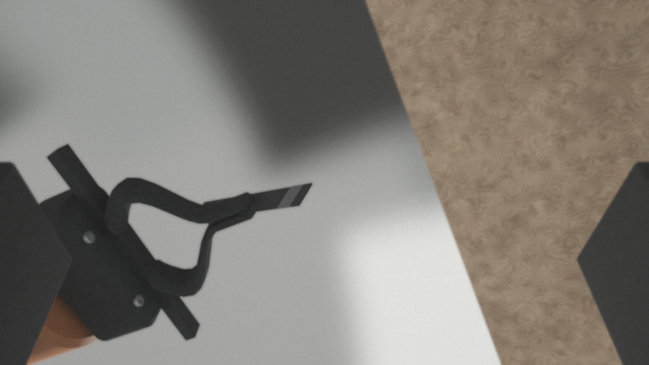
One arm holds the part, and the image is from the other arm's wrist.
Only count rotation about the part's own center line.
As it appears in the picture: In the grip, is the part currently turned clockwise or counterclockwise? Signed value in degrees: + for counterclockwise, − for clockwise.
+4
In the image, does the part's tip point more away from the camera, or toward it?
toward
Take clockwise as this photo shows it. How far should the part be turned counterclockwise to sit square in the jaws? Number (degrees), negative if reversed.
-4
